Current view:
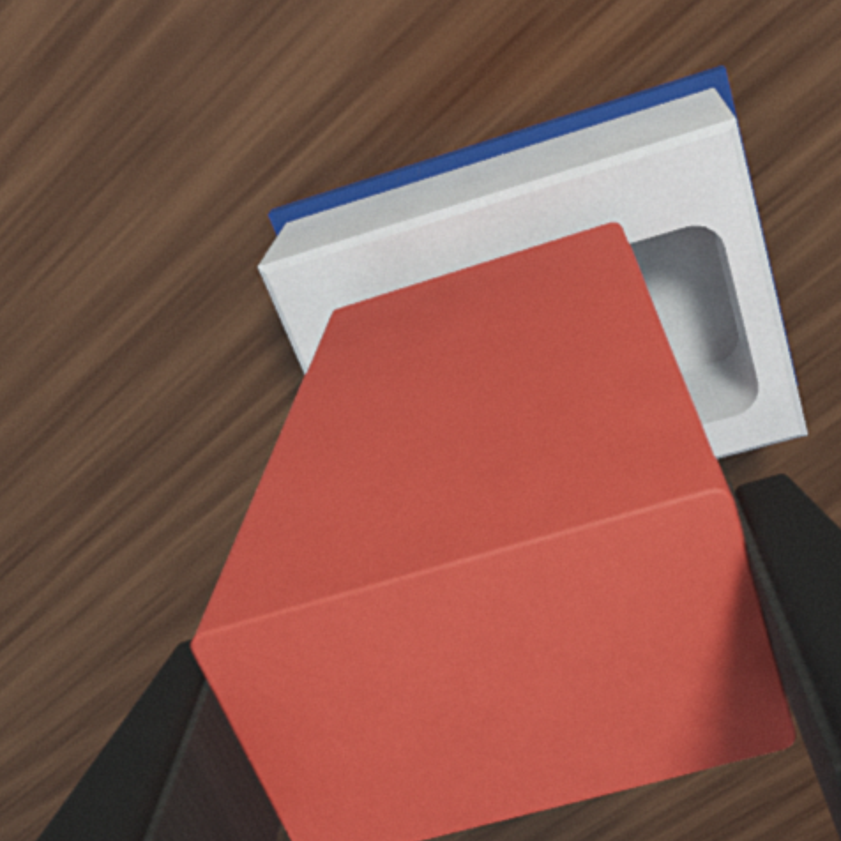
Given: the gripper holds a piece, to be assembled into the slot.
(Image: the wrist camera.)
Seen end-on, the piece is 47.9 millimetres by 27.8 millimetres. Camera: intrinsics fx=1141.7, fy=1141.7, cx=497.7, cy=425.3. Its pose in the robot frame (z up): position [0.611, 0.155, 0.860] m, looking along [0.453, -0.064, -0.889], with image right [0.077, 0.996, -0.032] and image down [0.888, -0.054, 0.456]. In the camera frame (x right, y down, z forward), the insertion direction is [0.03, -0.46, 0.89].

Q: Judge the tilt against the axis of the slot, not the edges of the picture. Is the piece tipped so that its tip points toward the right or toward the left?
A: Its tip points toward the left.

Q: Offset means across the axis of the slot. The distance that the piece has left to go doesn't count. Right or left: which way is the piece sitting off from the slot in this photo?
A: left

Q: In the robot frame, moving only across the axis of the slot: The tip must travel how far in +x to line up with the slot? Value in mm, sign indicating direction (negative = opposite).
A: 7.3

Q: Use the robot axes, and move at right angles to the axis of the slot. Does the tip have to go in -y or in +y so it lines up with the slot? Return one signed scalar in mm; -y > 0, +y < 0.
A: -12.9

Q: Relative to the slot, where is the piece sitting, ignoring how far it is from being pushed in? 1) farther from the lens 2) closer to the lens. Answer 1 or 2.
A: 2

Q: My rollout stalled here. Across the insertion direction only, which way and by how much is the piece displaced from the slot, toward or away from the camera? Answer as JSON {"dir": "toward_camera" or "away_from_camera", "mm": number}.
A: {"dir": "toward_camera", "mm": 6.5}

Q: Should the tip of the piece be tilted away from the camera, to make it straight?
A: No

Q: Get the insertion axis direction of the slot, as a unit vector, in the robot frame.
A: [0.00, 0.00, -1.00]

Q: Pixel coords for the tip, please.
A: (499, 345)

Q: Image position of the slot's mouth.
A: (580, 361)

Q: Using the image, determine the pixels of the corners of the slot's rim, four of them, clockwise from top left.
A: (390, 314), (718, 216), (764, 408), (459, 489)

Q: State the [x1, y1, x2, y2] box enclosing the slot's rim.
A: [390, 216, 764, 489]

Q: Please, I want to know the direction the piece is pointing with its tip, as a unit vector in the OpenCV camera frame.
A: [0.00, -0.41, 0.91]

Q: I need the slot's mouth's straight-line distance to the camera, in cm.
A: 19.3 cm

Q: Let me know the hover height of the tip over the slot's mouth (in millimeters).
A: 8.1 mm

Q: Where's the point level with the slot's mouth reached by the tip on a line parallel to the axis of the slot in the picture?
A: (500, 326)
